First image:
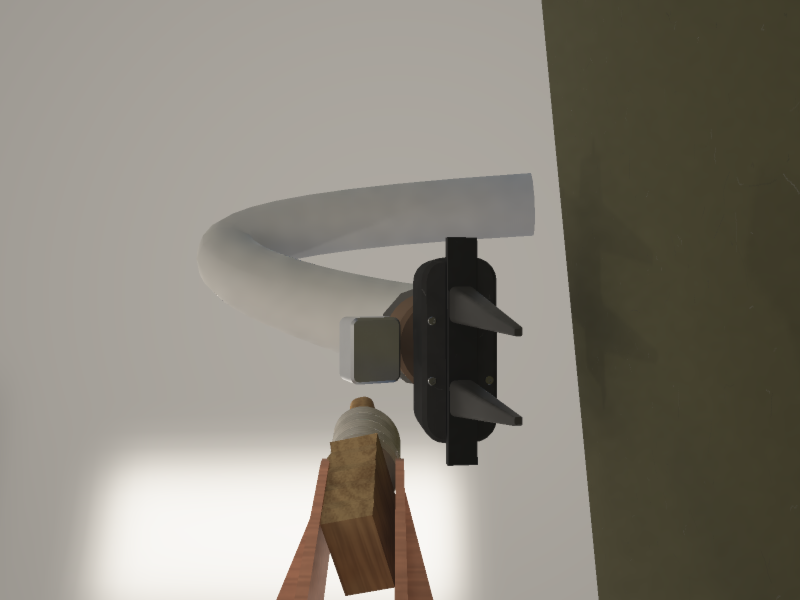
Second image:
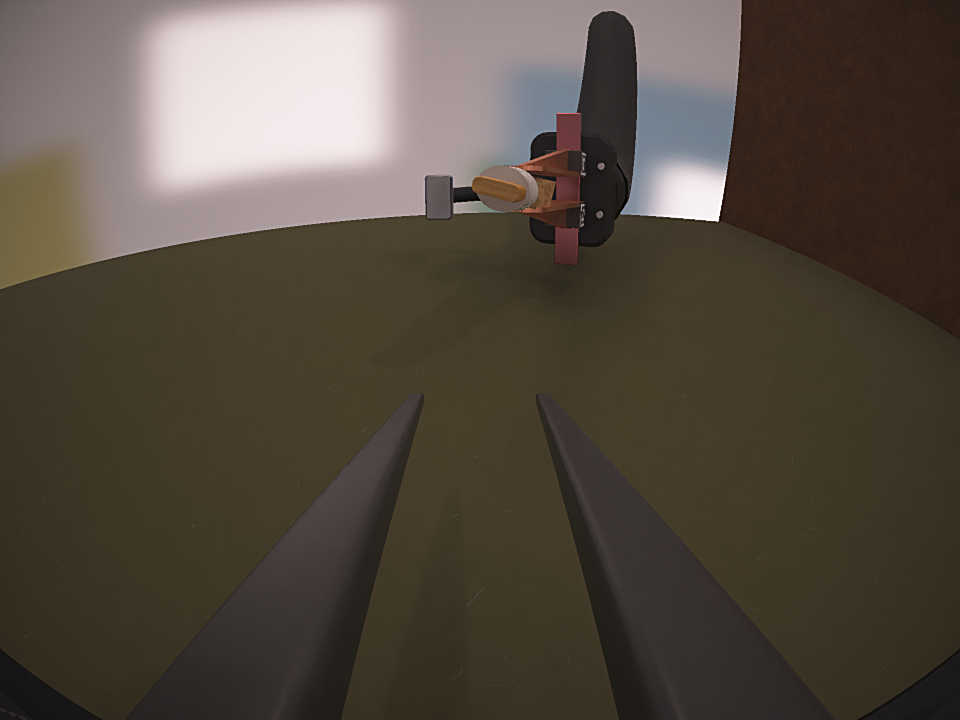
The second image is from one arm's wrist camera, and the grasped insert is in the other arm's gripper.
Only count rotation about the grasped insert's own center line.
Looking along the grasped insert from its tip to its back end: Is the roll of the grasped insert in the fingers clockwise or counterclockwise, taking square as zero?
Clockwise
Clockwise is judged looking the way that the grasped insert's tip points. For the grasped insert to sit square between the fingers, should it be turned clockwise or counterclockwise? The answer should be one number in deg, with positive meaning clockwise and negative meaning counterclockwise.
13
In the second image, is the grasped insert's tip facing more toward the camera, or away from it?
Toward
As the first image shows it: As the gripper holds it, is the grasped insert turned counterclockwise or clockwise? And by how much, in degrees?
13 degrees counterclockwise
